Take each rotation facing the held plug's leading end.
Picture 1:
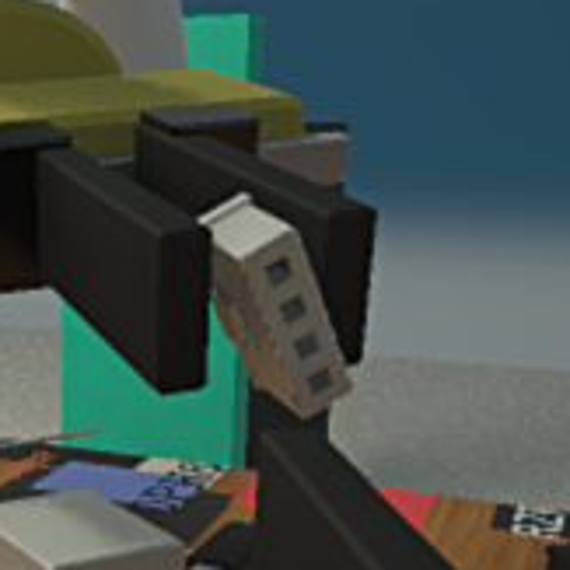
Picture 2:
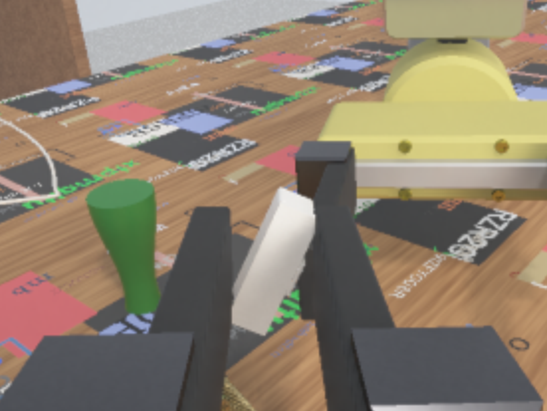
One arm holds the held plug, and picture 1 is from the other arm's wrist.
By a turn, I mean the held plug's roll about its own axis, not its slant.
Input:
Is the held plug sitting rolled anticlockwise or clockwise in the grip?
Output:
anticlockwise
